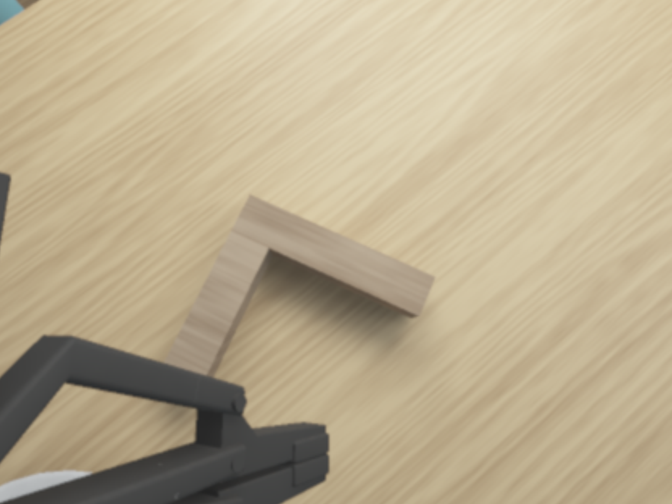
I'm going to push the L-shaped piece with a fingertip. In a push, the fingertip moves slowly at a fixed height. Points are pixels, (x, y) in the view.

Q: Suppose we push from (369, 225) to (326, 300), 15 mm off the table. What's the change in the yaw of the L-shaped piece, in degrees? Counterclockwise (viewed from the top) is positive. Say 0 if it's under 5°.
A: -24
